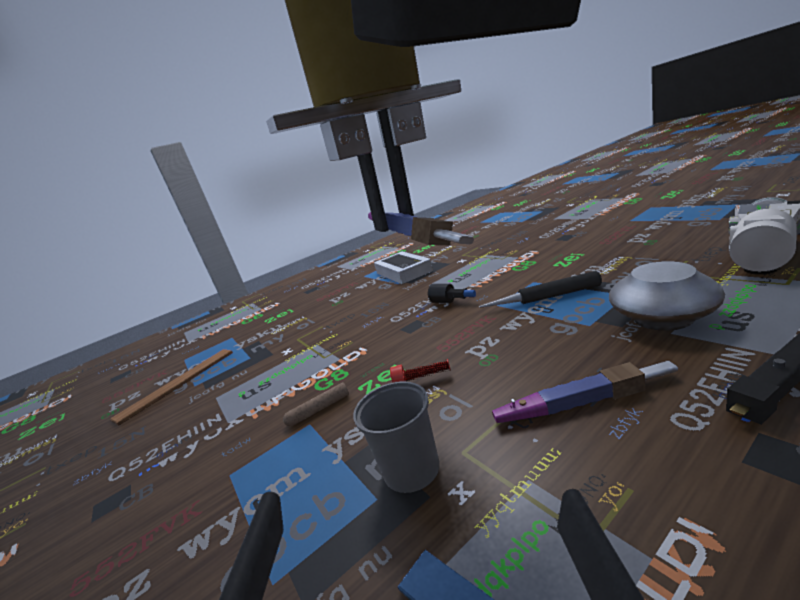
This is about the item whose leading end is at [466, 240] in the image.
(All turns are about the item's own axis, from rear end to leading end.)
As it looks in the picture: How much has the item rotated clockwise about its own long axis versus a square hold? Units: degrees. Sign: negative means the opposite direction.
19
